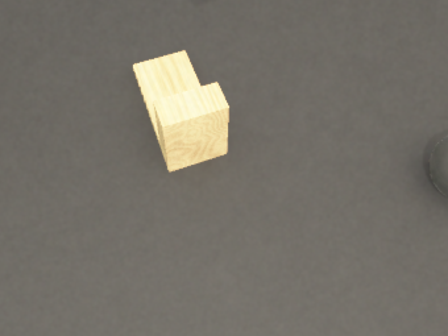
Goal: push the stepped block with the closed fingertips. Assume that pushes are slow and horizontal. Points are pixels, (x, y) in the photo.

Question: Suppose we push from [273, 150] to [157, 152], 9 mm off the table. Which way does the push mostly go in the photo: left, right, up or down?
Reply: left

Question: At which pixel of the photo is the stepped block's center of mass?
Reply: [184, 116]

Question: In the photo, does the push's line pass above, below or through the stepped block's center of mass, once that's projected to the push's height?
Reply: Below it

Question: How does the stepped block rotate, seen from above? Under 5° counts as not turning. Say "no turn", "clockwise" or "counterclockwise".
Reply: clockwise
